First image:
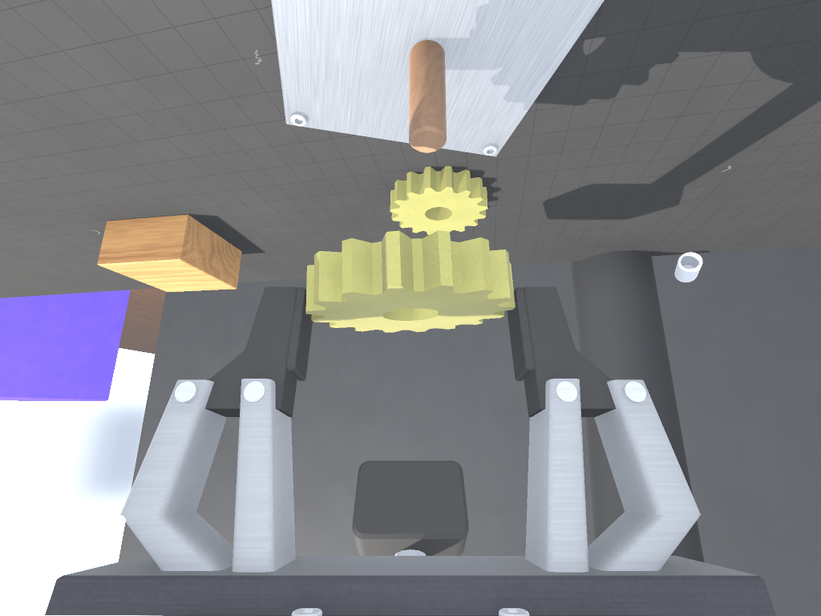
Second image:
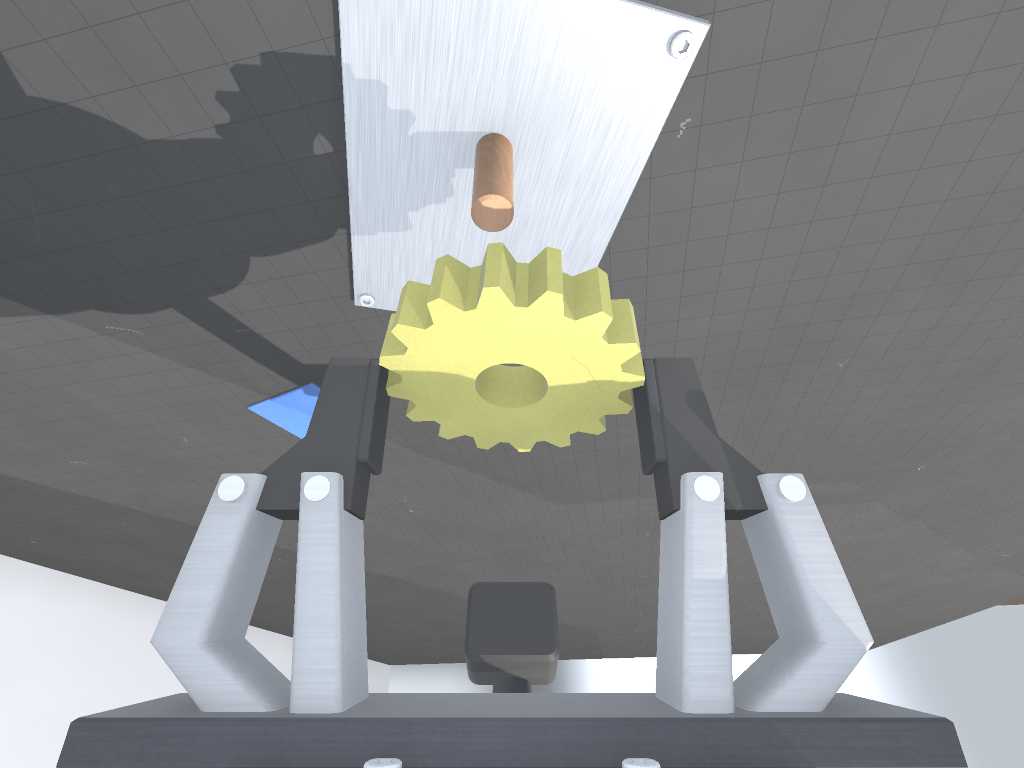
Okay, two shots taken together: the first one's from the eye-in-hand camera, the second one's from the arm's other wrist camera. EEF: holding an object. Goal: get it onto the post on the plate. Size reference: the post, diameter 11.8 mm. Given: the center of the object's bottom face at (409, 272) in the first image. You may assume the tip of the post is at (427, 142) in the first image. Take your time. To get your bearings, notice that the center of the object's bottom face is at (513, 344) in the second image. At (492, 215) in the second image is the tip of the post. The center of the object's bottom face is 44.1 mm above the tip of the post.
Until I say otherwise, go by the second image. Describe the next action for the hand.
Swing the object's rear end 3° right, pivoting on its leading end. Shift the object 0.0055 m left and 0.0026 m closer to the camera. Then guide it straight on.

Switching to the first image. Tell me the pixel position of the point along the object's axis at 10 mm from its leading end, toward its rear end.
(410, 307)

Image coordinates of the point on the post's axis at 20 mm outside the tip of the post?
(428, 199)

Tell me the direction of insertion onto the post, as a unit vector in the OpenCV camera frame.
[0.01, -0.97, 0.26]

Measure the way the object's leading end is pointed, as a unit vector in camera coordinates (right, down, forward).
[-0.04, -0.97, 0.23]

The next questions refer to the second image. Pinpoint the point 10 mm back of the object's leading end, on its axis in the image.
(511, 379)

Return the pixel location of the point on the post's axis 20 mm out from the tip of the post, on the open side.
(490, 264)

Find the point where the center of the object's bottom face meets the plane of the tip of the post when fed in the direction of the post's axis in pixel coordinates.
(512, 224)

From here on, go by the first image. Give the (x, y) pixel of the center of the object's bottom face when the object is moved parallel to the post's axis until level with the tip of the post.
(410, 136)

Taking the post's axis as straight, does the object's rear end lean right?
yes

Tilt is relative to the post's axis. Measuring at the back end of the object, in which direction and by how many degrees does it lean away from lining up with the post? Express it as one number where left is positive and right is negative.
-2°
